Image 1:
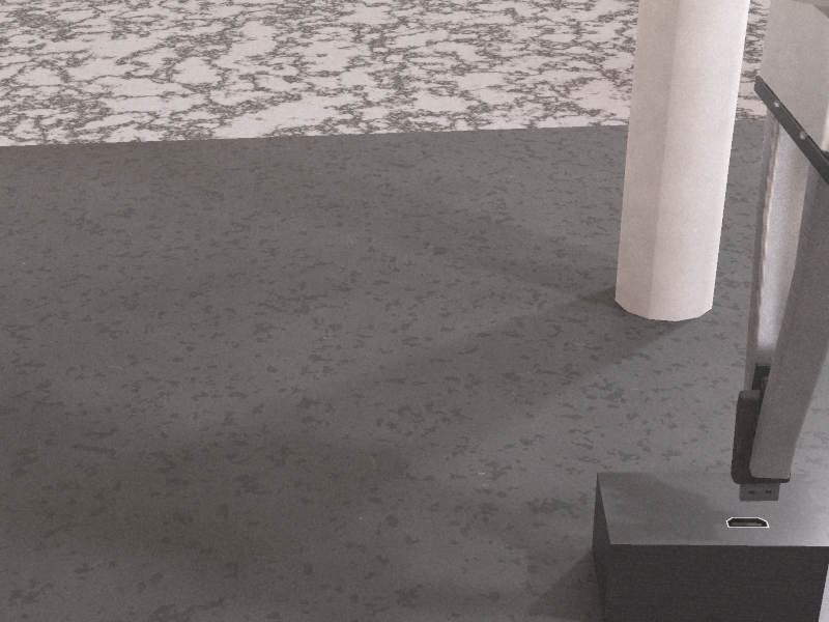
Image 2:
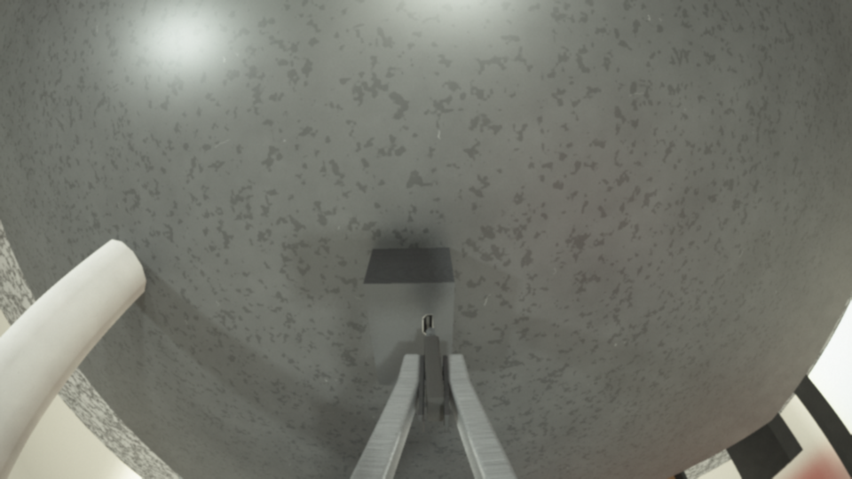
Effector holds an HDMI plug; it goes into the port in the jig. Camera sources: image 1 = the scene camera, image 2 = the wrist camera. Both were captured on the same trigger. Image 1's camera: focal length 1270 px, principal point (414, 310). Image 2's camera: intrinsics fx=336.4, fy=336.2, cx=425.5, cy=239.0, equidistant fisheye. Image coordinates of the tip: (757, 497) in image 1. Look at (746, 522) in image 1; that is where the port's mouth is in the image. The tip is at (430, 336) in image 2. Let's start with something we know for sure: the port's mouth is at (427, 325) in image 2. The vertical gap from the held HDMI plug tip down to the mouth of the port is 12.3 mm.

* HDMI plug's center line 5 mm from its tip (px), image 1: (759, 486)
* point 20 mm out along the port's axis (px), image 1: (753, 478)
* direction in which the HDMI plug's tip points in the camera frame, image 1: [0.05, 0.88, 0.48]
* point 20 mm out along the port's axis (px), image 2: (428, 350)
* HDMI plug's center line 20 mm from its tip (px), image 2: (432, 366)
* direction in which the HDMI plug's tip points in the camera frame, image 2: [-0.04, -0.48, 0.88]
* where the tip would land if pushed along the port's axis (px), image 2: (430, 321)
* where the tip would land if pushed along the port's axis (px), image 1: (754, 524)
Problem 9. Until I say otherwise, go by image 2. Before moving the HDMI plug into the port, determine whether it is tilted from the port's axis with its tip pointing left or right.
left
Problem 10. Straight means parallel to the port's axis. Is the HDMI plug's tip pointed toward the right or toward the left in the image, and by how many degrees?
Toward the left, 2°
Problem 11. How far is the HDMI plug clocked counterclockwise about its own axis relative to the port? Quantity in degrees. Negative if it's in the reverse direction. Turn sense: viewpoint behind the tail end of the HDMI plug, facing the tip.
0
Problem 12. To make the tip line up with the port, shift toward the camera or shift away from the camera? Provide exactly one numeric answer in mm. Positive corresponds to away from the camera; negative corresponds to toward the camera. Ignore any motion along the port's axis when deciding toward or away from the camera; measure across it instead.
+2
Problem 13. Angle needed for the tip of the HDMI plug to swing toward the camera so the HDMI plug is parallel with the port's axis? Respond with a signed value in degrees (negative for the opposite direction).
-2
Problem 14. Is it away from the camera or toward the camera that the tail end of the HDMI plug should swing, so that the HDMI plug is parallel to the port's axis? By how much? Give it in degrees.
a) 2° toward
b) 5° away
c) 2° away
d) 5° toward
a
